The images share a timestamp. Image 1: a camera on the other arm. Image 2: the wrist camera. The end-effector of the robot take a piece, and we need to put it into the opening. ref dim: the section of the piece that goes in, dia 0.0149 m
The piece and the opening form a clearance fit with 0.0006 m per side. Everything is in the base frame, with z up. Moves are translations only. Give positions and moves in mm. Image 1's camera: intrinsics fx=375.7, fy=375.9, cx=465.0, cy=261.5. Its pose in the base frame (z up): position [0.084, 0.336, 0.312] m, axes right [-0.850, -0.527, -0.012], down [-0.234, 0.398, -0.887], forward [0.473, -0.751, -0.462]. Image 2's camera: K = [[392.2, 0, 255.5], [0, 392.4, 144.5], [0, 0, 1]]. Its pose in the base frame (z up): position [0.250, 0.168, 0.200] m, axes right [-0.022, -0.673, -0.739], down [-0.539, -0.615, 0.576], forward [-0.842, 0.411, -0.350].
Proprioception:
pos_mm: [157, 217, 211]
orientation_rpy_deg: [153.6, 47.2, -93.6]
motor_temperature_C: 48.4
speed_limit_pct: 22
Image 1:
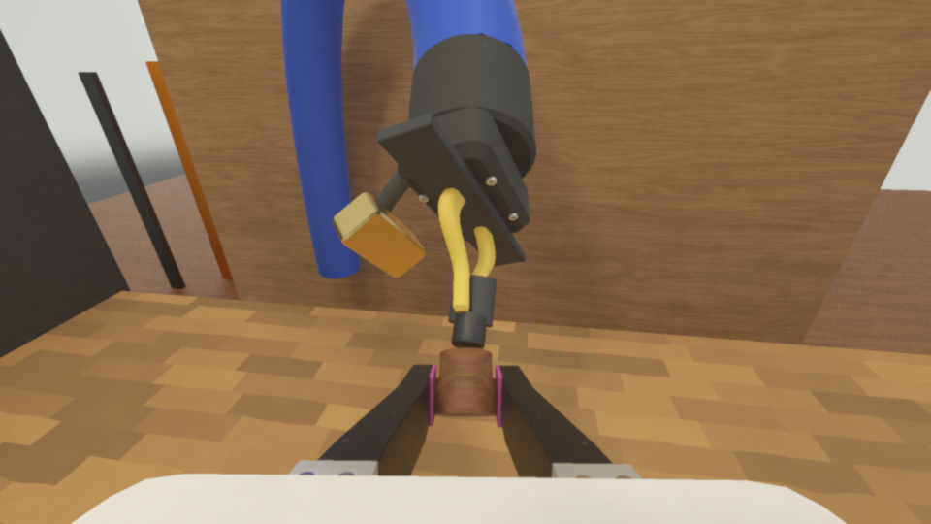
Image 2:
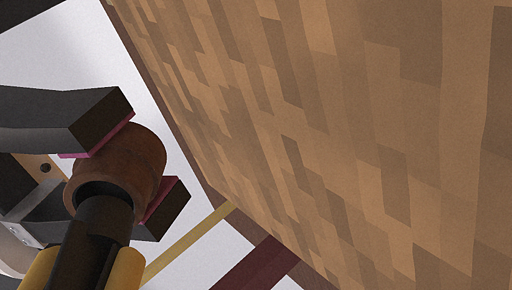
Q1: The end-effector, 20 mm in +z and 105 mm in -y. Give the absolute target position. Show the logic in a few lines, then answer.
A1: Now at [157, 217, 211]
Move by [0, -105, 20]
x: 157 + 0 = 157
y: 217 - 105 = 112
z: 211 + 20 = 231
Answer: [157, 112, 231]
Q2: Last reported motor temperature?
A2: 48.4 C
